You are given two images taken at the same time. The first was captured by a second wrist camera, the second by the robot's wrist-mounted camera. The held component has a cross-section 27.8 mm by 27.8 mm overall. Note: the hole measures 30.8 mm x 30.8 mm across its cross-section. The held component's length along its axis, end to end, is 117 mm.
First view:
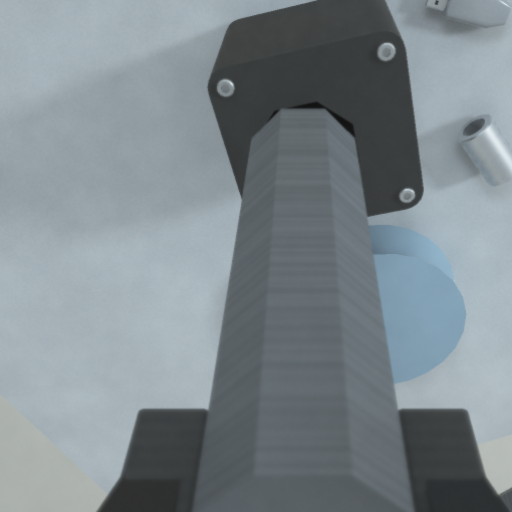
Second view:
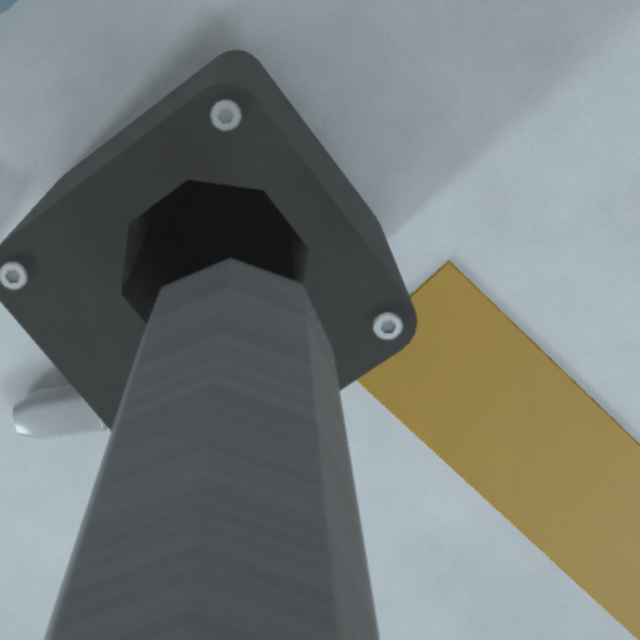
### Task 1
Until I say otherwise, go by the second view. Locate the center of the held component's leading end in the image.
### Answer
(234, 351)
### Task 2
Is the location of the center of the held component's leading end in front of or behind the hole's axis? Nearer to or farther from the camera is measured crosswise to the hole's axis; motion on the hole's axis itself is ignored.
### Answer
behind
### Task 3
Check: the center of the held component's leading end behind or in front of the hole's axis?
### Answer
behind
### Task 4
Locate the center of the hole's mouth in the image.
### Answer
(213, 271)
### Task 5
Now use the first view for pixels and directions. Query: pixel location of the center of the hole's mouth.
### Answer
(306, 154)
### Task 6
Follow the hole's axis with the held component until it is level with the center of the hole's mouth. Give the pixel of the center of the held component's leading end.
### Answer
(303, 130)
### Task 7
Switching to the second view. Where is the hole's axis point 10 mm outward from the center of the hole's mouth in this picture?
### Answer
(210, 291)
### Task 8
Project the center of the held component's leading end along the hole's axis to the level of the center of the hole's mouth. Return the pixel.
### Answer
(238, 306)
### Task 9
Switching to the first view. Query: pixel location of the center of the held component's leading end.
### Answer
(303, 158)
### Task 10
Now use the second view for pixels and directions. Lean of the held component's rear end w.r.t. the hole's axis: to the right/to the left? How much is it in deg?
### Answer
0 degrees
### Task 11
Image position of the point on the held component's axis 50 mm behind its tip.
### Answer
(217, 545)
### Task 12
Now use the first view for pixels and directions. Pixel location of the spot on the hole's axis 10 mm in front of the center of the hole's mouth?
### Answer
(307, 168)
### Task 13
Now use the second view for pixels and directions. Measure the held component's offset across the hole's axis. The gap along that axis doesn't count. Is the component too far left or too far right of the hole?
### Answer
right
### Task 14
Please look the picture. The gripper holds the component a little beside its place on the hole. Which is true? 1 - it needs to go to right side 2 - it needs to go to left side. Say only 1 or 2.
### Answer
2
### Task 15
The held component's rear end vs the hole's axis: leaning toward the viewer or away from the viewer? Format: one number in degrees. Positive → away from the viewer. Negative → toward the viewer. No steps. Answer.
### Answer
0
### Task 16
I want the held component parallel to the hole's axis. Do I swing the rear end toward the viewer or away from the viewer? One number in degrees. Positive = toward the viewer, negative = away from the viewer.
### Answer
0
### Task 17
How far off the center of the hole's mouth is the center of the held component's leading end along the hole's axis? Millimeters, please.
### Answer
19.2 mm
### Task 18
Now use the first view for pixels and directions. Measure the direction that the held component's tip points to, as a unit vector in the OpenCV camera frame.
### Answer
[0.00, -0.59, 0.81]
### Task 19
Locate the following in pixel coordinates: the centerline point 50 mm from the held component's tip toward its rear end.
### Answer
(303, 258)
